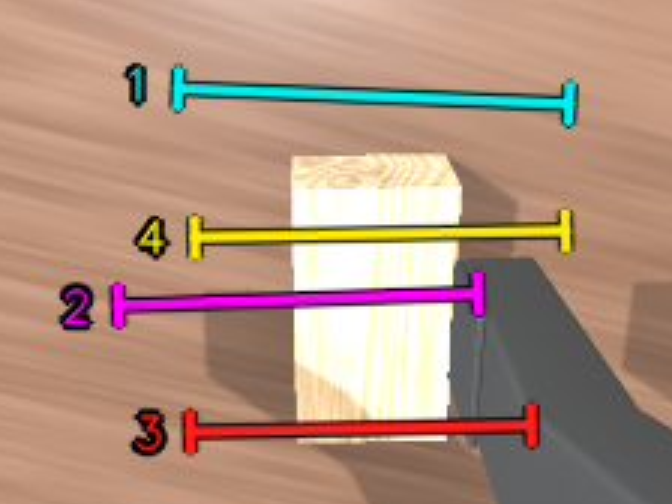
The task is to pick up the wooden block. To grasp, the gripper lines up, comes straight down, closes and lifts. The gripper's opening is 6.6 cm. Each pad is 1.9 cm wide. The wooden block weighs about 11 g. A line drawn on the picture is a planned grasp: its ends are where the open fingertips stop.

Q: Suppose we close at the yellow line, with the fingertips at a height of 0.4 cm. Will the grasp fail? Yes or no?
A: No
